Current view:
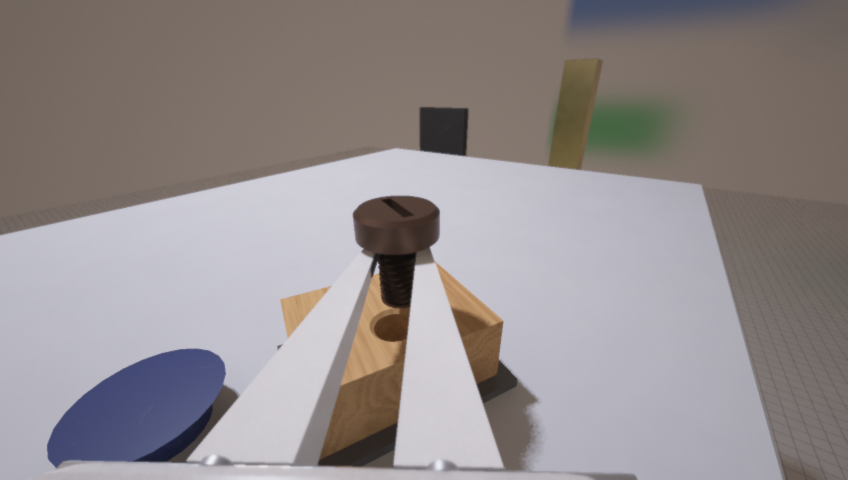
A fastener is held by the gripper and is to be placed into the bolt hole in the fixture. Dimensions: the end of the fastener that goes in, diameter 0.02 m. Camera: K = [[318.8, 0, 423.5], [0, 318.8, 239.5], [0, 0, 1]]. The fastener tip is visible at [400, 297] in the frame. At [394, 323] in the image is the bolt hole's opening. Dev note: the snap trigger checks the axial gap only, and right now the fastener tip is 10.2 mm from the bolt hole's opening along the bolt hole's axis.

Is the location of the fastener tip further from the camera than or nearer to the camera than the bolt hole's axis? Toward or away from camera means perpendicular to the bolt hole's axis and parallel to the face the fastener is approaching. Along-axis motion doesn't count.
further
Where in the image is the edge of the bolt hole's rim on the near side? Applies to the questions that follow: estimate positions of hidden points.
[395, 338]
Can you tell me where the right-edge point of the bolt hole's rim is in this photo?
[415, 322]
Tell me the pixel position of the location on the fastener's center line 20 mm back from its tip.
[399, 262]
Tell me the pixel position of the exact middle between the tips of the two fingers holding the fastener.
[399, 243]
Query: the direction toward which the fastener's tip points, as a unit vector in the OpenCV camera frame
[0.01, 0.90, 0.43]
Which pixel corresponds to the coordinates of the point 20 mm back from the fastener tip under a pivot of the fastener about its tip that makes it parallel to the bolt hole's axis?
[399, 262]
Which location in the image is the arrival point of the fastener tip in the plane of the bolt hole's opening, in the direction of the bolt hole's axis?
[401, 313]
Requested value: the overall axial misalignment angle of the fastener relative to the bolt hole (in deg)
0
